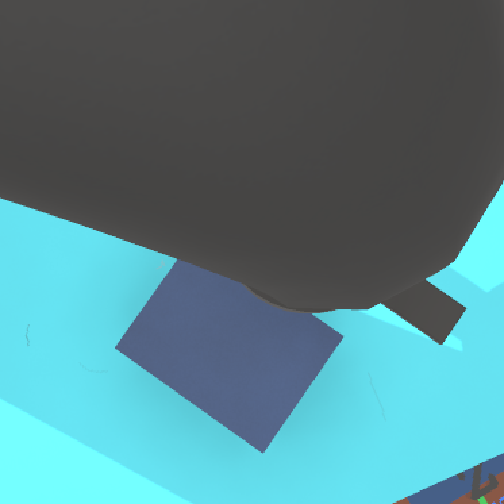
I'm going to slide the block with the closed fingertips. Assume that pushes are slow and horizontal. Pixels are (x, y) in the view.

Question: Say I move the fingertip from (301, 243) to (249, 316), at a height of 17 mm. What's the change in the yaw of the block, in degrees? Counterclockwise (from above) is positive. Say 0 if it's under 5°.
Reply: 0

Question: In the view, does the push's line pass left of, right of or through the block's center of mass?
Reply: Through it

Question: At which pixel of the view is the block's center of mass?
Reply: (231, 341)

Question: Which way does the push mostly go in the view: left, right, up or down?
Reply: down
